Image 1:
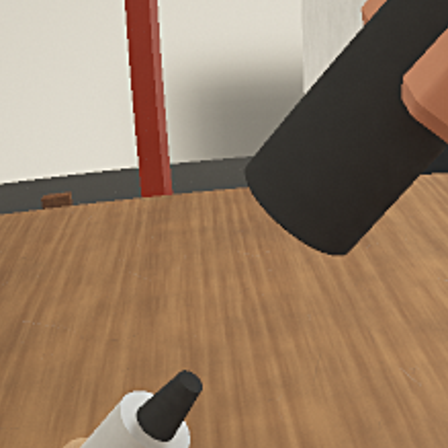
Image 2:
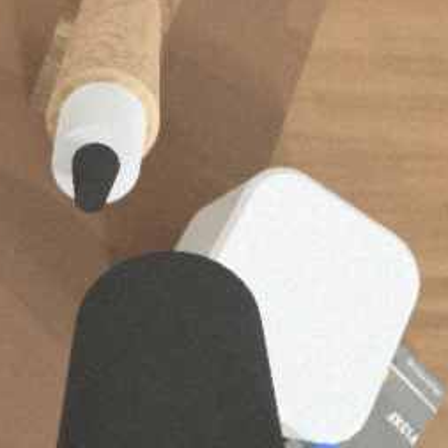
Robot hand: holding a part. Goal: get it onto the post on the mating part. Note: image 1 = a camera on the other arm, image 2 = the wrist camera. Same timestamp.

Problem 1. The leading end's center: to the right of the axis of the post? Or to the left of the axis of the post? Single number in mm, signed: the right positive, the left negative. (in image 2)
9

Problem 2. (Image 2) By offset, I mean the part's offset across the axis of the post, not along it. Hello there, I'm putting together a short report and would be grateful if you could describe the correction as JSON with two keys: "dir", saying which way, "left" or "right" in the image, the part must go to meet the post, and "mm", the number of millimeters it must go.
{"dir": "left", "mm": 9}

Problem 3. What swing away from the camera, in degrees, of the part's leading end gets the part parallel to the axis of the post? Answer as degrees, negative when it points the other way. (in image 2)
0

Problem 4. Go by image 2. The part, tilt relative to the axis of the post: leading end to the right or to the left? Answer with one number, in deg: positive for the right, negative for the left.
0
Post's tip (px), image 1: (191,381)
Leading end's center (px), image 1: (297,209)
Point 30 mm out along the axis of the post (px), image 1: (330,220)
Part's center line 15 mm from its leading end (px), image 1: (372,124)
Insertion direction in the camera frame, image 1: [-0.65, 0.64, 0.41]
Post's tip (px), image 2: (90,199)
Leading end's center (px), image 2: (168,331)
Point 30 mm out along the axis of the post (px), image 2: (63,366)
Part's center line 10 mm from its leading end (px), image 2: (169,408)
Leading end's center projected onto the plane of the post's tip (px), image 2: (167,199)
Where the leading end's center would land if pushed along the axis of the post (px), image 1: (189,337)
